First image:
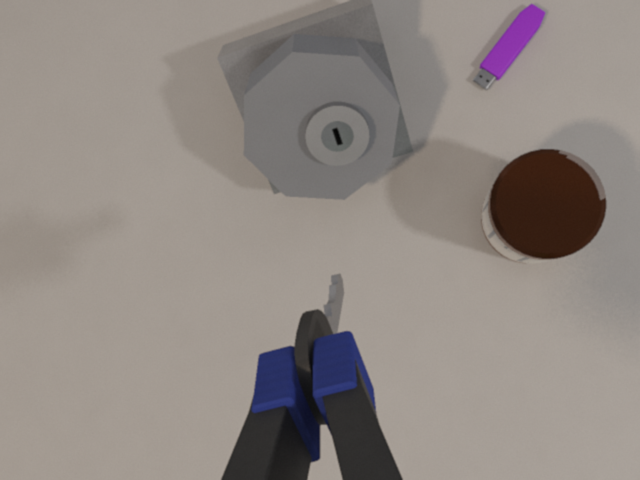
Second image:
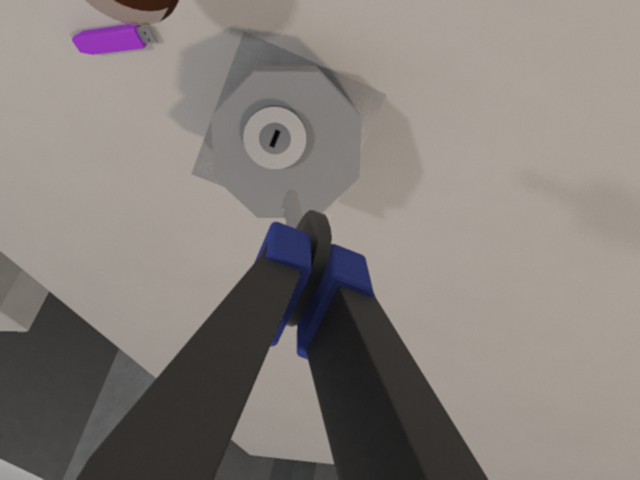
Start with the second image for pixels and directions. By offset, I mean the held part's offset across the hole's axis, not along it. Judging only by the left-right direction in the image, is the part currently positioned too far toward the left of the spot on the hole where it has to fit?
No

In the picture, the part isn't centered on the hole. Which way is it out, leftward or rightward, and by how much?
Rightward, 5.7 mm

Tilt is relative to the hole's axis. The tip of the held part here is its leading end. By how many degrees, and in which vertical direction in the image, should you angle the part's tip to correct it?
7° down

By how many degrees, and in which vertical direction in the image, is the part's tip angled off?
7° up

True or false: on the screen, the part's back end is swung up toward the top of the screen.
False

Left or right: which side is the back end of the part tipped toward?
Right

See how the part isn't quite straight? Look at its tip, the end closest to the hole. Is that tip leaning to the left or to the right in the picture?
Left

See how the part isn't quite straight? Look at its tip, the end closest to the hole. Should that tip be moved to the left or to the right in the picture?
Right

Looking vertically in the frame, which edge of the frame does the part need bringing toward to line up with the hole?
The bottom edge

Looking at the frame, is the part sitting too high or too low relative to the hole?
Too high

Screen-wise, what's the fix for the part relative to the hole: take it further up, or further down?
Take it further down on the screen.
